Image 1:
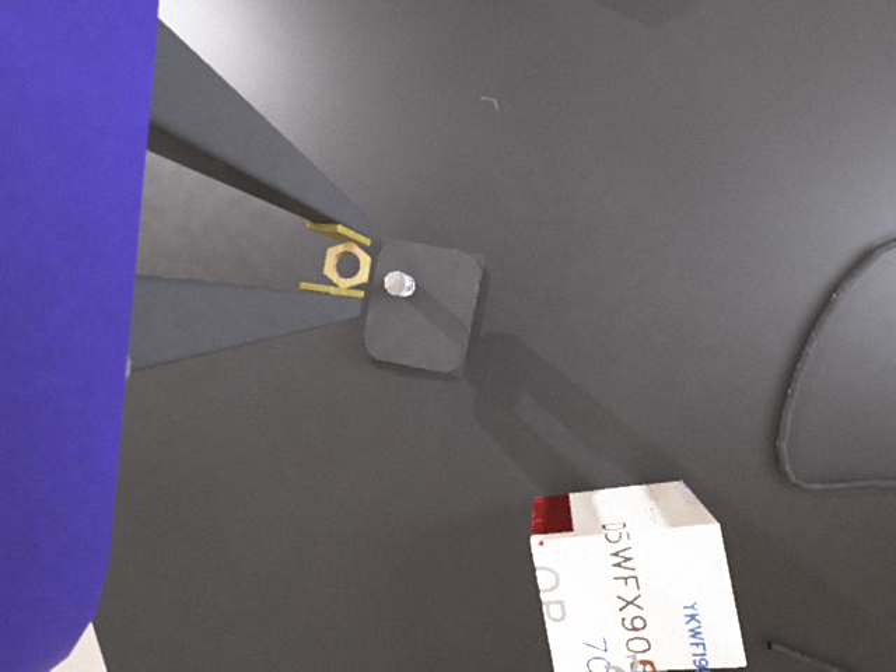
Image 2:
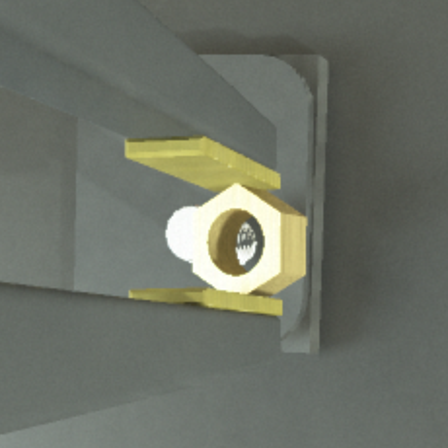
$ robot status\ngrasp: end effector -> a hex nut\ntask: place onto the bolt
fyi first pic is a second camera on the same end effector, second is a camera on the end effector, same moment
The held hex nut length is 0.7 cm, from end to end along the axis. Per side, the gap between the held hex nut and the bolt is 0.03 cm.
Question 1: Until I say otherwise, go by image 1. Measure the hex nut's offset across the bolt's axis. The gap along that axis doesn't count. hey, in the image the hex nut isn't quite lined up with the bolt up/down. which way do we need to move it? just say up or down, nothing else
down
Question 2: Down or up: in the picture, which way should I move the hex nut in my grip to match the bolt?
down
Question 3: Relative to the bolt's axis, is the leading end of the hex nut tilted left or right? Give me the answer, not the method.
left
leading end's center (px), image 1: [349, 267]
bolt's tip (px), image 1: [395, 283]
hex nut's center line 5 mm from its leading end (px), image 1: [347, 265]
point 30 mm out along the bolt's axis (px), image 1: [373, 276]
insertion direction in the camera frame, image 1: [0.10, -0.05, 0.99]
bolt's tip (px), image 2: [190, 233]
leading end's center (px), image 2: [264, 245]
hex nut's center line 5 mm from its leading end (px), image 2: [243, 243]
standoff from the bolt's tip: 7.7 mm
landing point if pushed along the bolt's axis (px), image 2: [285, 250]
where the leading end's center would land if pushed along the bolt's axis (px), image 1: [356, 269]
